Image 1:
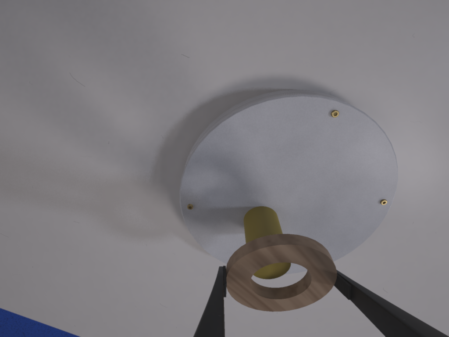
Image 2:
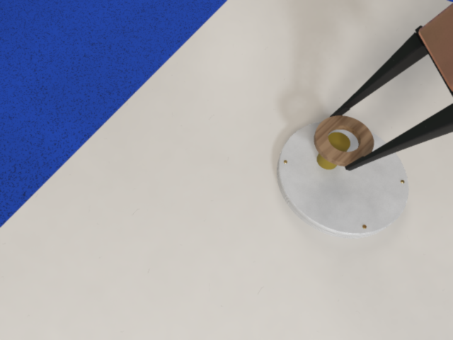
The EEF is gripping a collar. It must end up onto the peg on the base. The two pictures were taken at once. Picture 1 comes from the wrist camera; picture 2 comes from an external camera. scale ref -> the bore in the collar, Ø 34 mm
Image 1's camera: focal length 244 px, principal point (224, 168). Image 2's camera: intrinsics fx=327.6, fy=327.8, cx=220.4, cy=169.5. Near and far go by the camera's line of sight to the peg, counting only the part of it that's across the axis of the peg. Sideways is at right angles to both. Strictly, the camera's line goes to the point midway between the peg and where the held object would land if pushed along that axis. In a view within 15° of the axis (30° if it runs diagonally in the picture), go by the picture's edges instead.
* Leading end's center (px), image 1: (278, 270)
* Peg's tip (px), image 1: (269, 265)
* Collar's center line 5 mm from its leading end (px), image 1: (279, 278)
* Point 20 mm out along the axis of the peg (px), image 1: (275, 296)
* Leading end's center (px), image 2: (342, 142)
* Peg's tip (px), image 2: (338, 141)
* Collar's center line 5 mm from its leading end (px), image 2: (343, 139)
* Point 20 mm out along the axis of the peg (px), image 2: (345, 130)
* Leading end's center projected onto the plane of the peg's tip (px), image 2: (340, 144)
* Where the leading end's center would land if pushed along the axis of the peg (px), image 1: (276, 264)
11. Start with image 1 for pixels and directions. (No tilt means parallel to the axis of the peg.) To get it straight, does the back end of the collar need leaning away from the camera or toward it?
Toward the camera
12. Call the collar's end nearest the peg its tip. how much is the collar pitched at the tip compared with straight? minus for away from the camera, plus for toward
+3°
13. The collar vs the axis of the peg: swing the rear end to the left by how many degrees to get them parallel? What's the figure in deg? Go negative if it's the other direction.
-1
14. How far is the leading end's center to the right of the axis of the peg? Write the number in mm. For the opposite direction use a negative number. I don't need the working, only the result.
4
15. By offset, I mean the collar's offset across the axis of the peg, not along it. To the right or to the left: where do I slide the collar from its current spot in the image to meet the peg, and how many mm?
To the left, 4 mm
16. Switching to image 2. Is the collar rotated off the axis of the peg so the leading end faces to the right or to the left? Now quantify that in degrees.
3 degrees right
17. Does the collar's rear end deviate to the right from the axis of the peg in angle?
No
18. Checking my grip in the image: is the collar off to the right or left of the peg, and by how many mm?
Right, 4 mm
